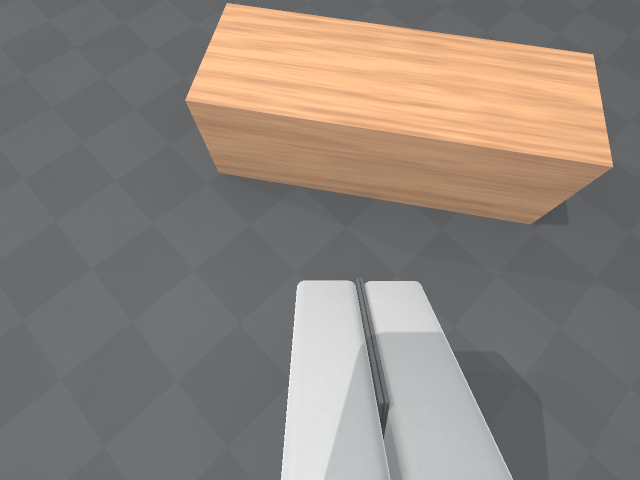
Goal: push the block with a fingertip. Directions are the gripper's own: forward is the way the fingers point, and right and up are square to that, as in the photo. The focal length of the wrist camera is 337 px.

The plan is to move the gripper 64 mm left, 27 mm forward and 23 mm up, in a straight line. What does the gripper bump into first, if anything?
Nothing

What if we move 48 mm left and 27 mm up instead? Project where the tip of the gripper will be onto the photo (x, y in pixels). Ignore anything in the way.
(117, 191)
